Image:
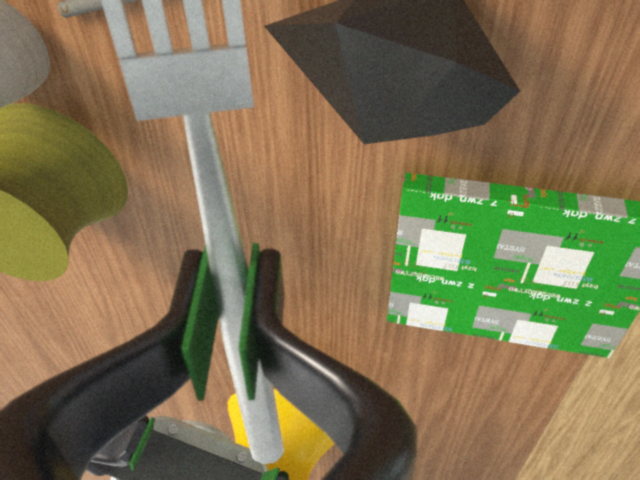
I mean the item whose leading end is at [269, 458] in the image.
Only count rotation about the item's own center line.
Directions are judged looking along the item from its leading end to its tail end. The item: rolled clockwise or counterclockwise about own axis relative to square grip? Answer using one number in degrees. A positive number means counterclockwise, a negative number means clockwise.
-9

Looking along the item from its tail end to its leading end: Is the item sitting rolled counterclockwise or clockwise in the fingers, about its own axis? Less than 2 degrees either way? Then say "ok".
counterclockwise

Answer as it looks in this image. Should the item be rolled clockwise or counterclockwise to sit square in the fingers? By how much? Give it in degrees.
9 degrees clockwise

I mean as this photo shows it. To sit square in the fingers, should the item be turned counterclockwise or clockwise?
clockwise
